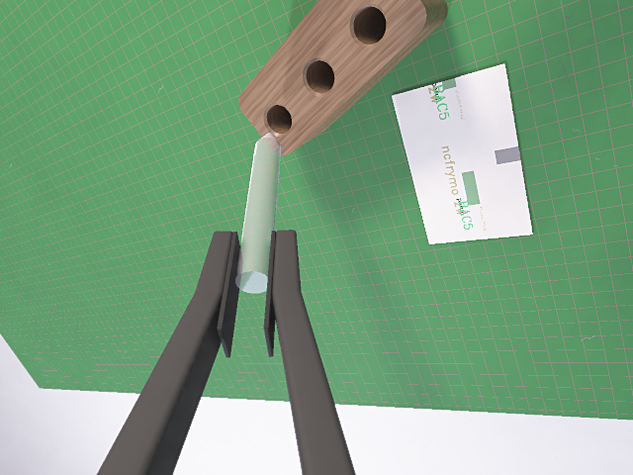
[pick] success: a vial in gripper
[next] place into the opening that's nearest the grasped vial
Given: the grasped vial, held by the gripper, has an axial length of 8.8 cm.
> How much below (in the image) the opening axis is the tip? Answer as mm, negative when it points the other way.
4.4
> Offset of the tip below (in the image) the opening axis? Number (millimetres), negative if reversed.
4.4
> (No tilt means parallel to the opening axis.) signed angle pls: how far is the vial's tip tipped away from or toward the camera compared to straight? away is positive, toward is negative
+15°
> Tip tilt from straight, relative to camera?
15° away from the camera.
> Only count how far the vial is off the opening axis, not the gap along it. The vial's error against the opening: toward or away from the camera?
Away
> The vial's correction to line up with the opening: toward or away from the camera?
Toward
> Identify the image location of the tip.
[269, 135]
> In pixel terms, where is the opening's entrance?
[277, 120]
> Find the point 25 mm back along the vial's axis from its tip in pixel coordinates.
[265, 167]
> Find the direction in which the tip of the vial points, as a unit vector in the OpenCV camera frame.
[-0.01, -0.71, 0.70]
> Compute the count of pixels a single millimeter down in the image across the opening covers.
2.2
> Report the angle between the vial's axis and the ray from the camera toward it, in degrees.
33
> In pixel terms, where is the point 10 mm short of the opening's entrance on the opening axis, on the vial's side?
[267, 125]
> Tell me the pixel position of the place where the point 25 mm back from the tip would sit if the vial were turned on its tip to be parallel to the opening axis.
[239, 151]
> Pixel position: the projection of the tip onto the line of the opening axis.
[268, 124]
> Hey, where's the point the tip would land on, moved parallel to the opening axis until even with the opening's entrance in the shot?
[278, 130]
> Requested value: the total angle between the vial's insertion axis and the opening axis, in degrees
30
